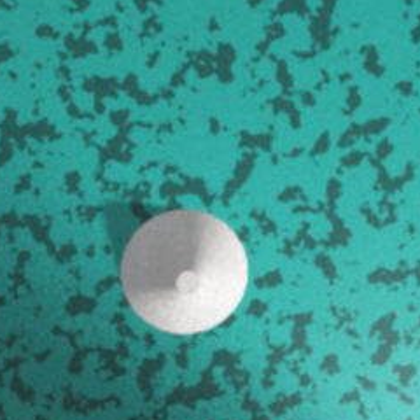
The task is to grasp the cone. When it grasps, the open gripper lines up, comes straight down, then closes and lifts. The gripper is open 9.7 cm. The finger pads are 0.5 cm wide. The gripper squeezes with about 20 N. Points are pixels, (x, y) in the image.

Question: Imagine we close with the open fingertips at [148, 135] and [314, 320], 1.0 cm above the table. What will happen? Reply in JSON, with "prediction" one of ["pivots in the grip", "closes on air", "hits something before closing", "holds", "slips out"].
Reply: {"prediction": "closes on air"}
